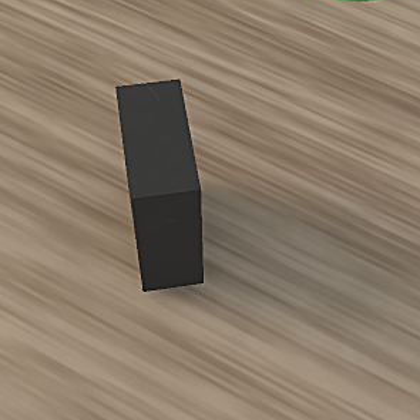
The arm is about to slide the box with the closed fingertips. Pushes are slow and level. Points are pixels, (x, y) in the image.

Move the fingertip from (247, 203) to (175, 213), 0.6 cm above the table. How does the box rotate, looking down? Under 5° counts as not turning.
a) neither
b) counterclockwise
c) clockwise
b
